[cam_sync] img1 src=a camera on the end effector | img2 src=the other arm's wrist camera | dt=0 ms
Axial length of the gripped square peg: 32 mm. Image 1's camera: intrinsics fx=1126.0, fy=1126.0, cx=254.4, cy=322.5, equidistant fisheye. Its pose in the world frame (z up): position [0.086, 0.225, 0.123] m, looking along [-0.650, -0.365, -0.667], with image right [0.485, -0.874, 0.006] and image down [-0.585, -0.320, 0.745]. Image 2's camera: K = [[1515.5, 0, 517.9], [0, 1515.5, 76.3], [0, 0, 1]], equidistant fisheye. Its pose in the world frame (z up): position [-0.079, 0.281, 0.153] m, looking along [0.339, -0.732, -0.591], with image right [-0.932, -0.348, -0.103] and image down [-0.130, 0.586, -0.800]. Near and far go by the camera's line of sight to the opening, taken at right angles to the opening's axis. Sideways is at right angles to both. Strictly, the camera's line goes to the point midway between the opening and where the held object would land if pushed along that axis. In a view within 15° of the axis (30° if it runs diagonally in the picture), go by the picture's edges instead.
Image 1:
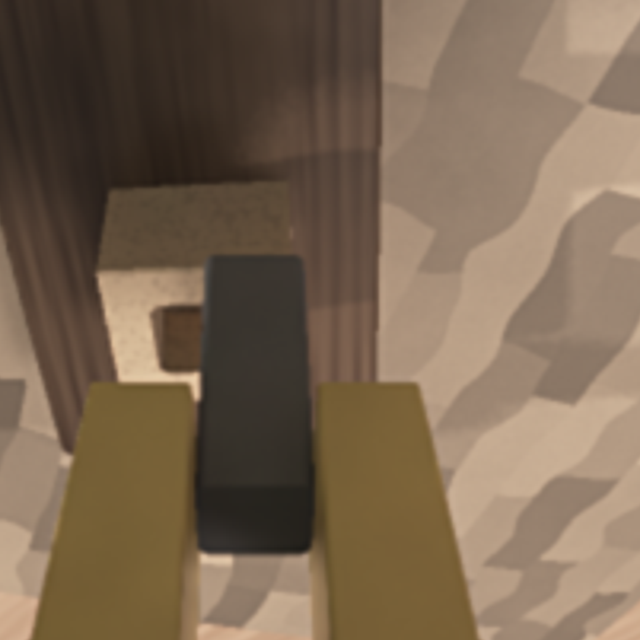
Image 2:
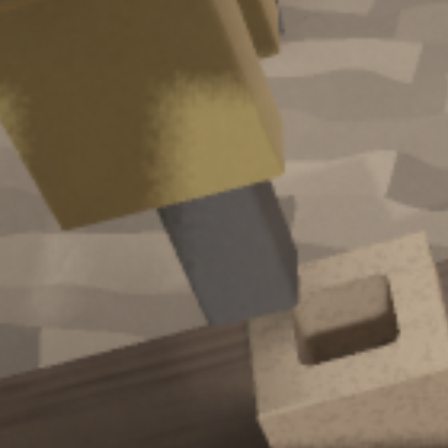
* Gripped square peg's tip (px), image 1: x=254, y=291
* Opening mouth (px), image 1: x=202, y=339
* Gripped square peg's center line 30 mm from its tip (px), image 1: x=254, y=503
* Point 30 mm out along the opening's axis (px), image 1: x=193, y=541
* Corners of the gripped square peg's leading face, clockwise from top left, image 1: x=204, y=254, x=304, y=254, x=302, y=327, x=207, y=327
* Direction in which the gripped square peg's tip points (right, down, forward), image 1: [0.00, -0.69, 0.72]
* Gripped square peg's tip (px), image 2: x=252, y=284
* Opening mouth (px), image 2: x=343, y=319
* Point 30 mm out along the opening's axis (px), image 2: x=269, y=115
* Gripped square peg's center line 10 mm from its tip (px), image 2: x=226, y=222
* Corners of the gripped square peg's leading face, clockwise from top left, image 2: x=207, y=262, x=296, y=242, x=300, y=307, x=206, y=328
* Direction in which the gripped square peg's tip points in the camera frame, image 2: [0.18, 0.78, 0.60]
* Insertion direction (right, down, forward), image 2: [0.18, 0.78, 0.60]
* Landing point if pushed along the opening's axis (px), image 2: x=258, y=299
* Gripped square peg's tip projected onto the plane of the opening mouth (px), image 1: x=254, y=277
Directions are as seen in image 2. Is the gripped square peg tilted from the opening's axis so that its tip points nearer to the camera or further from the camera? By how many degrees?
0 deg
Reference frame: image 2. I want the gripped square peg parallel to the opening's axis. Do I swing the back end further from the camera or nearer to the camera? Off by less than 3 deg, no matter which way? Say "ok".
ok
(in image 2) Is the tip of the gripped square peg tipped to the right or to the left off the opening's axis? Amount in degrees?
0 deg
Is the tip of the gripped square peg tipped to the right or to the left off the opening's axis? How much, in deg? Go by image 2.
0 deg
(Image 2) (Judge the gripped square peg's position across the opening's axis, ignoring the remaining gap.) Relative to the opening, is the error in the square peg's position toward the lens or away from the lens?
Away from the lens
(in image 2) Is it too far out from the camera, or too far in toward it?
Too far out from the camera, 8.4 mm.
